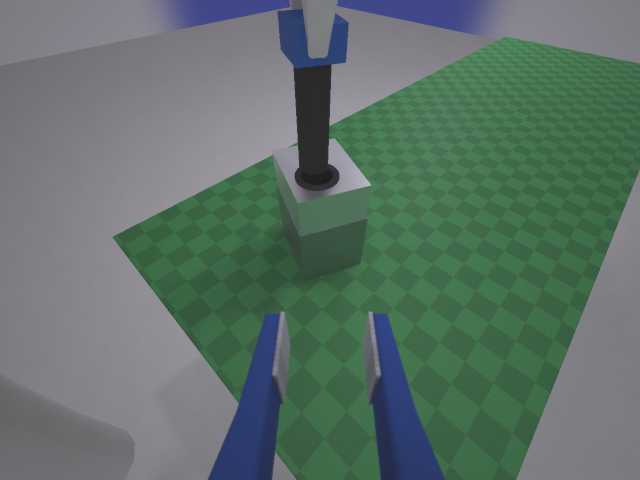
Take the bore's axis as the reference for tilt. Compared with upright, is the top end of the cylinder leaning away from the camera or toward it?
toward

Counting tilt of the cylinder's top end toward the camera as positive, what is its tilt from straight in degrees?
2°

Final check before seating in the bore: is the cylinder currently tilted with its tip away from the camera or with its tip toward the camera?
It is tilted with its tip 2° away from the camera.

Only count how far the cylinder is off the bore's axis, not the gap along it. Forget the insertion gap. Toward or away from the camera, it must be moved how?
Toward the camera

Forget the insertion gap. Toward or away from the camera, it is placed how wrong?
Too far away from the camera

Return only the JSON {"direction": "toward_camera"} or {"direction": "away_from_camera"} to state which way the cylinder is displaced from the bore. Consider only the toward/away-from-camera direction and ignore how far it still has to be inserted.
{"direction": "away_from_camera"}

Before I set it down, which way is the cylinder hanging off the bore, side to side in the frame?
Left

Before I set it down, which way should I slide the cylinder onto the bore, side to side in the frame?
Right
